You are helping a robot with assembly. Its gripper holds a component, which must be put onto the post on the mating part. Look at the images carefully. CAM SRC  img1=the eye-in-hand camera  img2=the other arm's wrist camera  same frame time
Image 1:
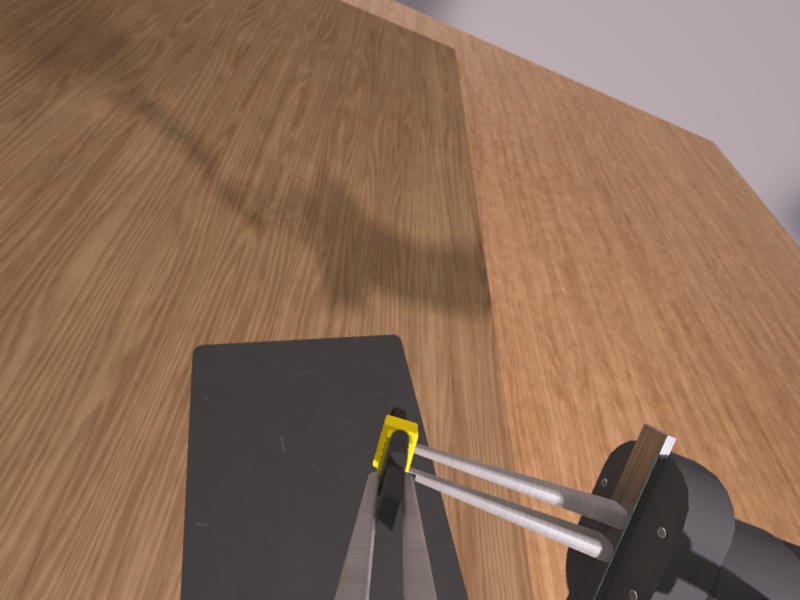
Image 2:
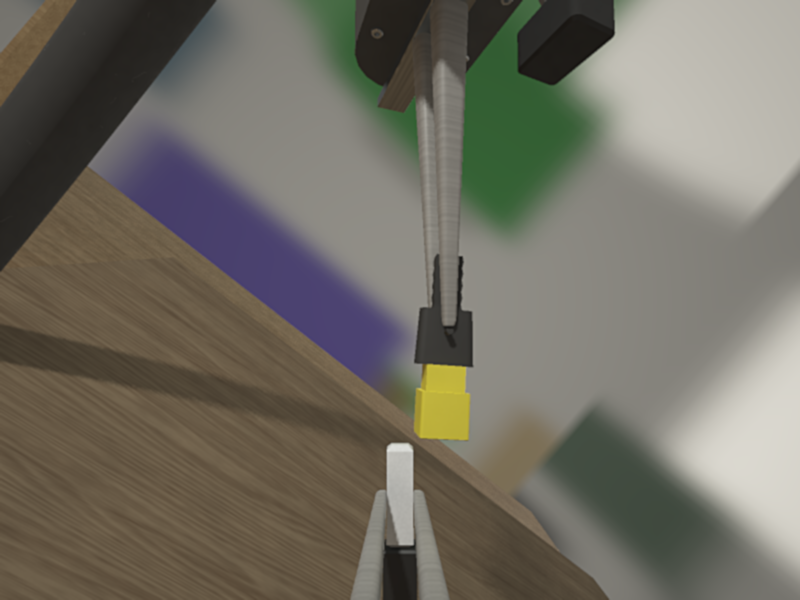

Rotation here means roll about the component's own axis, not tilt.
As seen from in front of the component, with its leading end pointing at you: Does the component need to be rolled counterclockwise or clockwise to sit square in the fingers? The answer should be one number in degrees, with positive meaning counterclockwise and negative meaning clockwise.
-14

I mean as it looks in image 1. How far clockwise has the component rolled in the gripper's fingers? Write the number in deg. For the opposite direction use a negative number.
14

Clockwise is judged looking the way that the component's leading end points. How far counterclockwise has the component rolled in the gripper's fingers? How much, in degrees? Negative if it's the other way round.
-14
